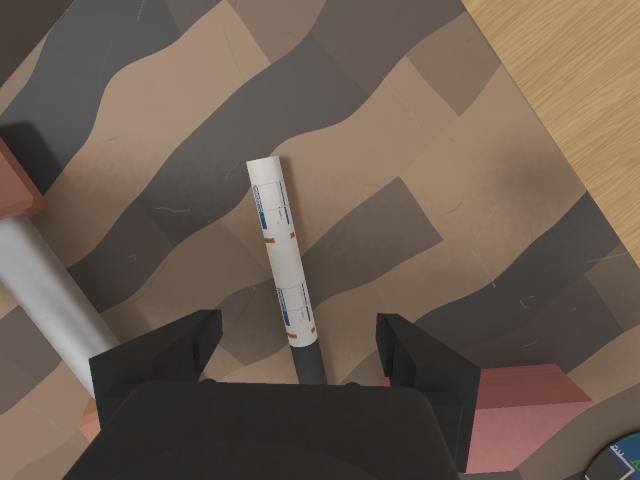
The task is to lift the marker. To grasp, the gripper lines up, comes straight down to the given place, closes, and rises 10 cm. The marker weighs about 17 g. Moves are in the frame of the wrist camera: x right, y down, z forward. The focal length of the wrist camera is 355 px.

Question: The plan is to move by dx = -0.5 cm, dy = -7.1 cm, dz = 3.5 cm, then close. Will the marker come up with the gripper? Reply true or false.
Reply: true

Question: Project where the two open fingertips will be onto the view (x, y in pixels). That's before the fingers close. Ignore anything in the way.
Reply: [232, 163] and [355, 165]

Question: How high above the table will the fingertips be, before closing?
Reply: 0.6 cm

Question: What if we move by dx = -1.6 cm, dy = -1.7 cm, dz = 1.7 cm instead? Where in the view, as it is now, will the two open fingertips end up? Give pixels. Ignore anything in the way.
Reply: [197, 274] and [334, 277]

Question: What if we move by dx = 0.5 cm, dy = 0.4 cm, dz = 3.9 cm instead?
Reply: [253, 312] and [373, 315]

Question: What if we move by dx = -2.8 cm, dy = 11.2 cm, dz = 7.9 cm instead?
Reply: [211, 472] and [309, 475]

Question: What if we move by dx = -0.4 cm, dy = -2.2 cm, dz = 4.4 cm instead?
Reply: [237, 261] and [354, 263]

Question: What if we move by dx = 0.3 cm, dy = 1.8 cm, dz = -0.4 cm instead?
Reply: [227, 371] and [384, 375]

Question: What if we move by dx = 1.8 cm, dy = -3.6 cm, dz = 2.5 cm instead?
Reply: [276, 234] and [406, 236]
